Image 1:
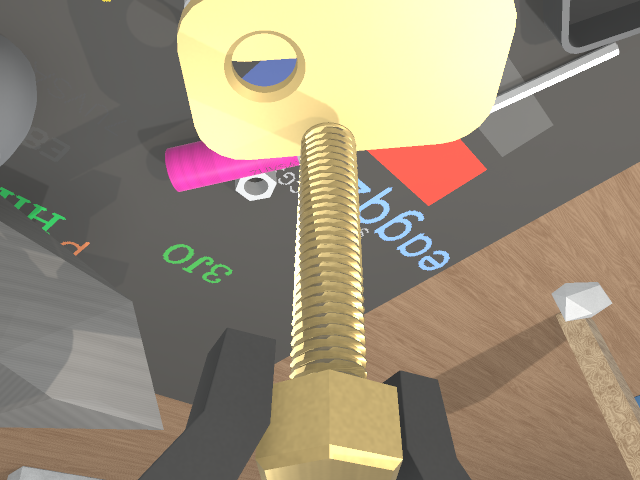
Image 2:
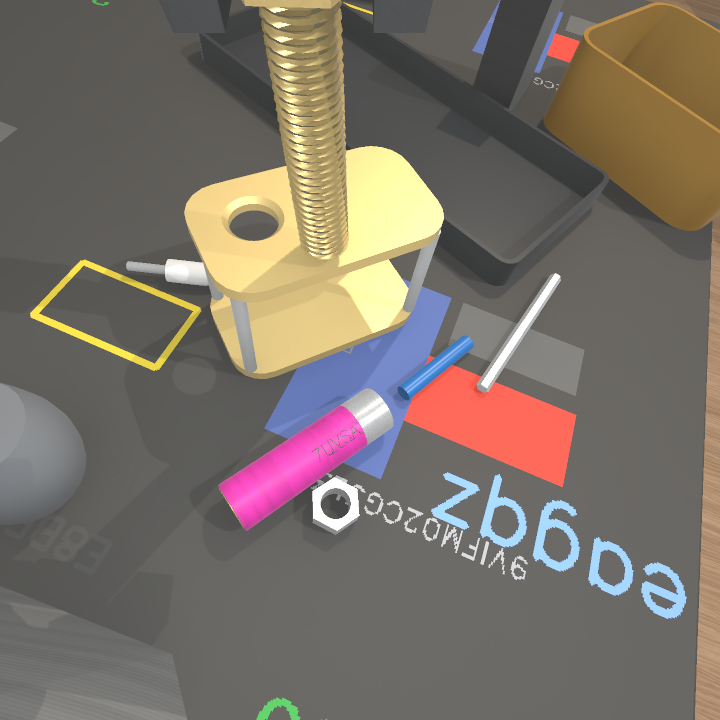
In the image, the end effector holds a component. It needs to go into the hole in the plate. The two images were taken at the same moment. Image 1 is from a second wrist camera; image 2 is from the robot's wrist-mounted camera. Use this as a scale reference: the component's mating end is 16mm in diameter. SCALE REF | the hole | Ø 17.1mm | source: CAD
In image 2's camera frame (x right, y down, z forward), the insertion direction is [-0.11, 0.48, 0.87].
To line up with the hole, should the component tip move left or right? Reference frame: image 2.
Left

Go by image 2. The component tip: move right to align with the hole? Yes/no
No

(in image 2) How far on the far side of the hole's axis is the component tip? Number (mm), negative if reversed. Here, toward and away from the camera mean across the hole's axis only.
-14.7

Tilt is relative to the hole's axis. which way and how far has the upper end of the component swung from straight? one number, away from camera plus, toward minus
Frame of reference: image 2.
-3.7°

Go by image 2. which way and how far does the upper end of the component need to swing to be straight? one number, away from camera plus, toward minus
+3.7°

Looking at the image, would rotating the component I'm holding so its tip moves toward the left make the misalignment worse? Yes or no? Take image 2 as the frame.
No

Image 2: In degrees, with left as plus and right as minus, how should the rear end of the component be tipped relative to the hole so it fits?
-6.6°

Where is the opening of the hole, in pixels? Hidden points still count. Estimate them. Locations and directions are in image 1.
[265, 68]

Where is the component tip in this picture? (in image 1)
[328, 142]

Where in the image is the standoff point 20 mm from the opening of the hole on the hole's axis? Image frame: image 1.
[270, 115]

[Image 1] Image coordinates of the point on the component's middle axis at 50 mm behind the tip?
[328, 288]

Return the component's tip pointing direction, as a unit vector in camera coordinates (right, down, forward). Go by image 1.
[0.00, -0.77, 0.64]

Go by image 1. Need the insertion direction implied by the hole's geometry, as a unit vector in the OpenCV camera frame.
[-0.13, -0.75, 0.65]

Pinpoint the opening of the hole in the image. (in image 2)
[253, 217]

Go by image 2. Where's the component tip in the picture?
[324, 241]

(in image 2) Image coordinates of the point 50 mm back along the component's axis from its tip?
[309, 101]

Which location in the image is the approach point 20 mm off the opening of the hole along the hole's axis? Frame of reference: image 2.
[247, 168]

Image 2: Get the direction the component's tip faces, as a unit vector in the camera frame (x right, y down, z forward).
[0.00, 0.42, 0.91]

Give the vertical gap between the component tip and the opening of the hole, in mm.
4.5 mm

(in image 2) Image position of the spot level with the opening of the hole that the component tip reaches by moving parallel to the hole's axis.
[323, 251]

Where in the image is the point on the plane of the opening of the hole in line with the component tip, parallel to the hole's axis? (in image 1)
[326, 132]

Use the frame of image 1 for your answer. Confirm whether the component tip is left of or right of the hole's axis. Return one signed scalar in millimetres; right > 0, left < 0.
13.6

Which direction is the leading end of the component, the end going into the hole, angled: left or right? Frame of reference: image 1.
right
